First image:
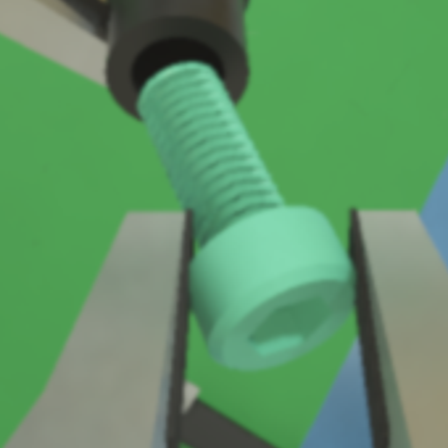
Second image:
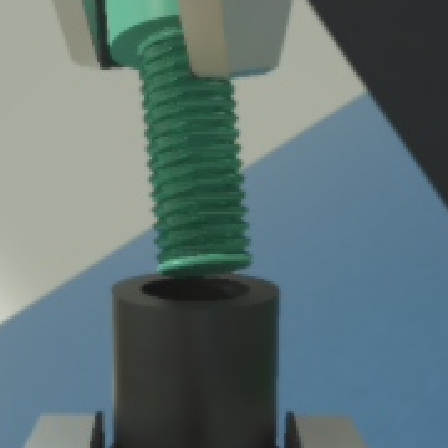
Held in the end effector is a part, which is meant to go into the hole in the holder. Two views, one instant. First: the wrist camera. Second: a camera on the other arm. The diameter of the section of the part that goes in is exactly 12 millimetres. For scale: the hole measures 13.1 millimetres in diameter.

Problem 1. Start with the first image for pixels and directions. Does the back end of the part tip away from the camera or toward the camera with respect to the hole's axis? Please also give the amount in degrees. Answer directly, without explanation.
Away, 7°
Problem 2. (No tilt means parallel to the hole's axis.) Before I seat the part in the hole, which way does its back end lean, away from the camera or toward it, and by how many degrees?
Away from the camera, by 7 degrees.
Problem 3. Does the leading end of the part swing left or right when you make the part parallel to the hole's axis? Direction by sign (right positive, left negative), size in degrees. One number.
19
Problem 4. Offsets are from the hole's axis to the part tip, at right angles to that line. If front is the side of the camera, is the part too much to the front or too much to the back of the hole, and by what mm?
Too much to the back, 2 mm.
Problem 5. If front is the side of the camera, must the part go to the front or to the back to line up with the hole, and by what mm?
To the front, 2 mm.
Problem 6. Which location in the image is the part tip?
[178, 93]
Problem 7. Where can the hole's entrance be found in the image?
[177, 74]
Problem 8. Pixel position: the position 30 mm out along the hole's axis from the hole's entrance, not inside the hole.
[176, 240]
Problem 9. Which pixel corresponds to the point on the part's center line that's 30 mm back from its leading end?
[263, 270]
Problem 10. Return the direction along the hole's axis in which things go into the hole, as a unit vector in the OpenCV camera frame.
[-0.07, -0.56, 0.82]
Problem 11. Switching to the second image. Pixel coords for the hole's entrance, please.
[195, 288]
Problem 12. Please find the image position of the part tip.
[205, 269]
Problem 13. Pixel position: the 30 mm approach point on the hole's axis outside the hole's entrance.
[196, 29]
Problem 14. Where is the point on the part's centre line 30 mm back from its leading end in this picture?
[182, 34]
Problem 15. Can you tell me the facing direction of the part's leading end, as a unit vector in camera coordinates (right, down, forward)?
[0.09, 0.98, -0.18]
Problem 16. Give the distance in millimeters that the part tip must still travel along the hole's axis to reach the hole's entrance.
2 mm
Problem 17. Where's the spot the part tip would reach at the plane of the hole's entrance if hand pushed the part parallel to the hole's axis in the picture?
[205, 286]
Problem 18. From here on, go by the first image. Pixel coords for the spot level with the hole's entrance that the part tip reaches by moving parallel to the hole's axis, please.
[178, 84]
